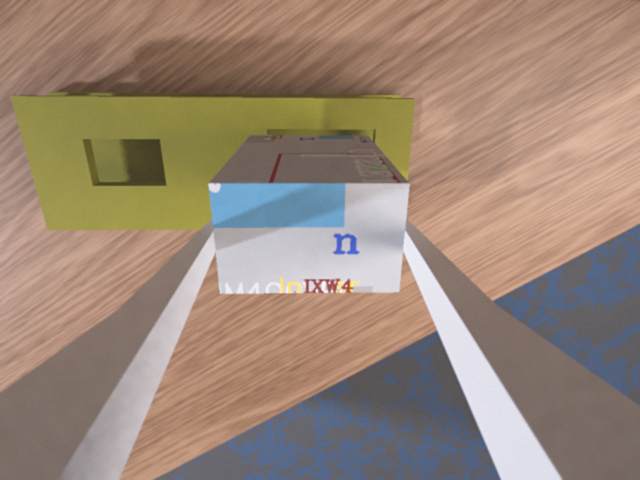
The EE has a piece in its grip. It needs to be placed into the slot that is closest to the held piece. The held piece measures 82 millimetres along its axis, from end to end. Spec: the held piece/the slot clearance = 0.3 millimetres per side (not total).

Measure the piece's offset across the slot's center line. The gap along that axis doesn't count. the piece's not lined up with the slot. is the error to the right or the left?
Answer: to the left
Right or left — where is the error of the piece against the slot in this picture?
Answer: Left
